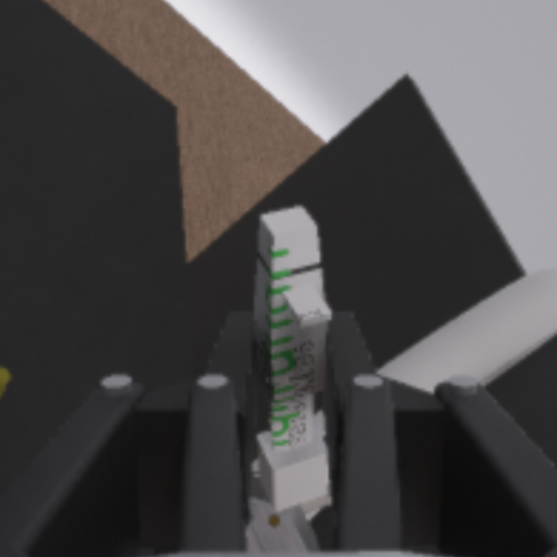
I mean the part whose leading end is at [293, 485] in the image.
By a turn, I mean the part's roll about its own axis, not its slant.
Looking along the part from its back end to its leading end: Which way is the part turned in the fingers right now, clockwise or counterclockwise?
counterclockwise
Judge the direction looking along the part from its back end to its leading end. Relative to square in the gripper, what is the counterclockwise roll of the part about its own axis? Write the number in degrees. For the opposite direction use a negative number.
22
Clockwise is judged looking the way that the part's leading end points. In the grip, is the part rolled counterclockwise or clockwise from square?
counterclockwise
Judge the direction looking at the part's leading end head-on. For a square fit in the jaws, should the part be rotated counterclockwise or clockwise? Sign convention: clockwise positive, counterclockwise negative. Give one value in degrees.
-22
